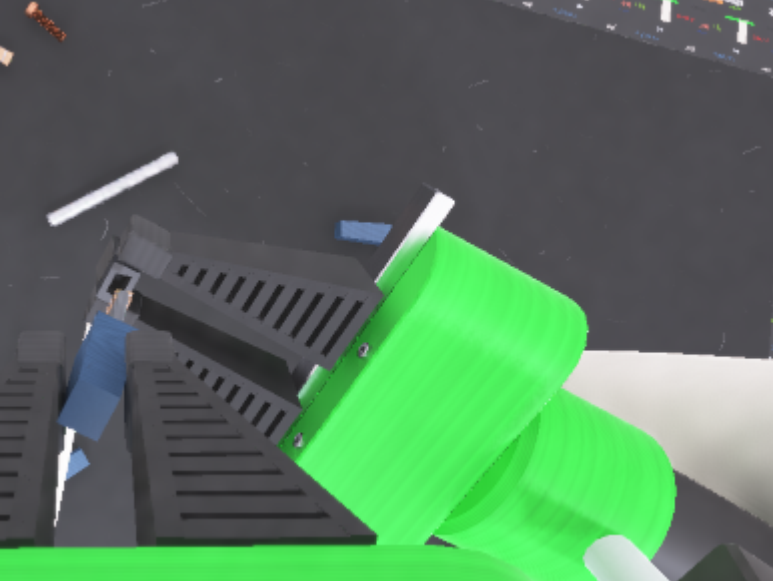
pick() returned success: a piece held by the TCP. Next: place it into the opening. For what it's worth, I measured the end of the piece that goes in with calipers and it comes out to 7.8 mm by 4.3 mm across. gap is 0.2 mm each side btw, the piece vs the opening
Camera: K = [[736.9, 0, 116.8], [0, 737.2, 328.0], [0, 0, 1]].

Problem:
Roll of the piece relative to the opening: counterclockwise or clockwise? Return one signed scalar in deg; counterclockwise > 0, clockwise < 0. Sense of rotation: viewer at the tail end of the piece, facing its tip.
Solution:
1.6
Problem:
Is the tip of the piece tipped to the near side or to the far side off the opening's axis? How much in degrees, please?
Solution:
far side, 6.0 deg
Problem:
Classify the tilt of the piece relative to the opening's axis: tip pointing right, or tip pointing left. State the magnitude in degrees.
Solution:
right, 6.4 deg
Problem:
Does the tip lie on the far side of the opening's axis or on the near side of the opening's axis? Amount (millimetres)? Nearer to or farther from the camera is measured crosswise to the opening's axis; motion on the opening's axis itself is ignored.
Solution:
far side, 0.1 mm
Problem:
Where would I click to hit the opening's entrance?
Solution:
(118, 285)
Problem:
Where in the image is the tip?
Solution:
(119, 300)
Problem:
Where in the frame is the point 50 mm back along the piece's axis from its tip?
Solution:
(98, 375)
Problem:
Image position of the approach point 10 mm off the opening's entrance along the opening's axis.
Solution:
(119, 299)
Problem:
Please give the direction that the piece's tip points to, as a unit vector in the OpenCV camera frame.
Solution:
[0.09, -0.35, 0.93]
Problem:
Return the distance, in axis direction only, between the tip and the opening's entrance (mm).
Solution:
10.6 mm
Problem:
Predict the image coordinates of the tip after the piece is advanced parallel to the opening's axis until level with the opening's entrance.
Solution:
(118, 285)
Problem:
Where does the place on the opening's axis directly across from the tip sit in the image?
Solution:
(119, 300)
